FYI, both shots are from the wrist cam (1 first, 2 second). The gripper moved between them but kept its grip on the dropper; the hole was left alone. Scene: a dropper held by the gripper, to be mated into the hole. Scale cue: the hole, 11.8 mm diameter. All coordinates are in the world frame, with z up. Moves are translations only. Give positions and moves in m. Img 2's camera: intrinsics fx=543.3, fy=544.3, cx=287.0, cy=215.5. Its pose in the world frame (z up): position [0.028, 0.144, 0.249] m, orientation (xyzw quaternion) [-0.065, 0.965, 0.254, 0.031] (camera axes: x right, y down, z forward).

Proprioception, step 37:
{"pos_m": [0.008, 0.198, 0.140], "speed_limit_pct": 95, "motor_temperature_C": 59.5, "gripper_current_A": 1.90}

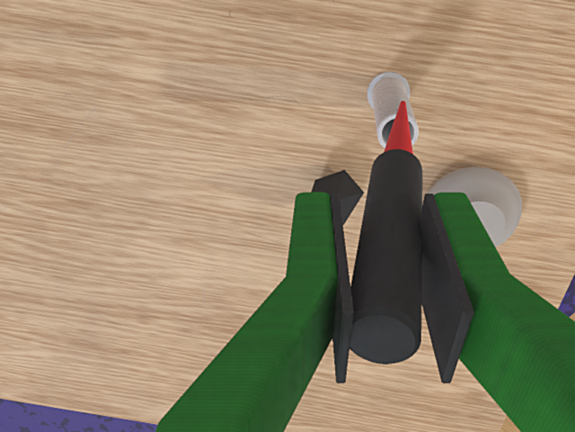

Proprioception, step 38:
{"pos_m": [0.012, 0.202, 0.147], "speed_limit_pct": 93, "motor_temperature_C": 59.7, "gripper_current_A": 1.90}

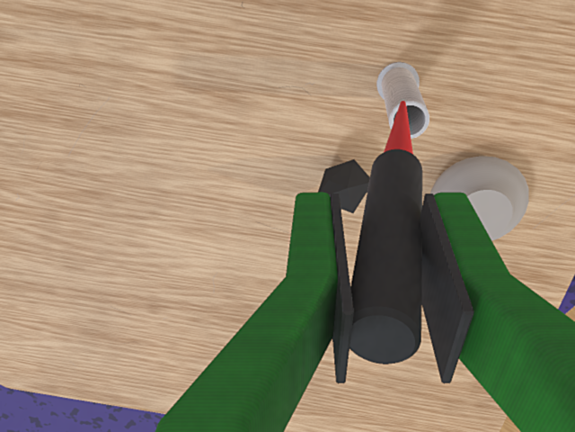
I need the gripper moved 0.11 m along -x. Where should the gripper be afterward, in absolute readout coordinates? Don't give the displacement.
[-0.098, 0.202, 0.147]
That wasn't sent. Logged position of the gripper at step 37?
[0.008, 0.198, 0.140]
